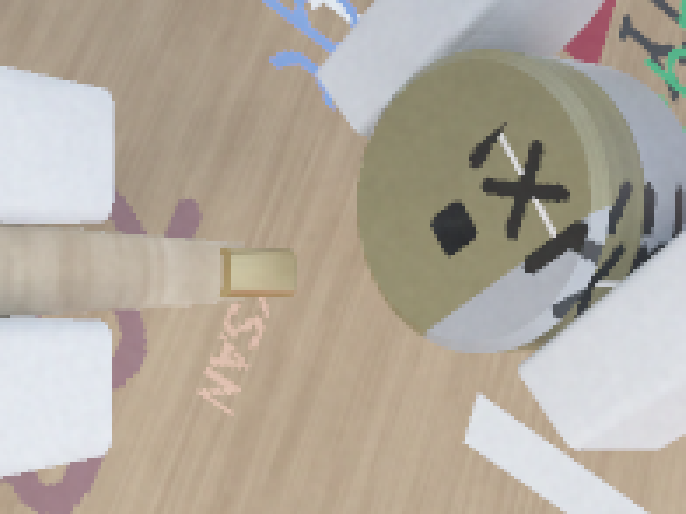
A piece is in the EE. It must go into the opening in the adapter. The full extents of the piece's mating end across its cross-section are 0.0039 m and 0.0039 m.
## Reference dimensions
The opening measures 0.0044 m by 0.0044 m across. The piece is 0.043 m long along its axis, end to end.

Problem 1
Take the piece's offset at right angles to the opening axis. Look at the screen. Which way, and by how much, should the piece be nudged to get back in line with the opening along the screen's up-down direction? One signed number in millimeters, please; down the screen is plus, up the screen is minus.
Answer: -4 mm

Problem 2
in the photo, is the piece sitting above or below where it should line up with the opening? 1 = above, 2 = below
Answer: 2

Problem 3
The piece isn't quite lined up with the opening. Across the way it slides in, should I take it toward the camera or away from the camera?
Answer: away

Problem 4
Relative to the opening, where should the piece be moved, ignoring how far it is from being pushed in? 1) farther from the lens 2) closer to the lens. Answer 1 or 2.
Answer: 1

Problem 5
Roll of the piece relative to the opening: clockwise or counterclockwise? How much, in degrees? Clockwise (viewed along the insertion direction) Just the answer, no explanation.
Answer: 31° clockwise

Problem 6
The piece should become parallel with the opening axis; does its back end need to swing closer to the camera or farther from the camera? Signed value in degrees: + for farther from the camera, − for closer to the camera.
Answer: 0

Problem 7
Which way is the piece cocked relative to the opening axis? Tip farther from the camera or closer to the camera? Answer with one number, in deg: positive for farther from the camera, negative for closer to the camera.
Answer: 0

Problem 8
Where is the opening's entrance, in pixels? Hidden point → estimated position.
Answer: (453, 228)

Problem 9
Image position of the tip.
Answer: (280, 272)

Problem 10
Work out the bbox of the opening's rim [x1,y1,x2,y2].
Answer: [428, 196, 480, 260]

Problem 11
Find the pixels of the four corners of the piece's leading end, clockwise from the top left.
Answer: (262, 249), (297, 248), (297, 297), (262, 296)

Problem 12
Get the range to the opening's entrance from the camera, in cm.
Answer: 15.4 cm

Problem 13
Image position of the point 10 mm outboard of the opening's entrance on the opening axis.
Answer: (383, 225)

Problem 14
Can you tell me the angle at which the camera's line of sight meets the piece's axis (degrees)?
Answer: 44

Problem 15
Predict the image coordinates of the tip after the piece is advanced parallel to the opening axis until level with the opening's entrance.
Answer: (481, 274)

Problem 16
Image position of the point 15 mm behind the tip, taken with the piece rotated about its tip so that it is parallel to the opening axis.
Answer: (143, 271)

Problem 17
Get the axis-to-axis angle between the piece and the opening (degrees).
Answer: 0
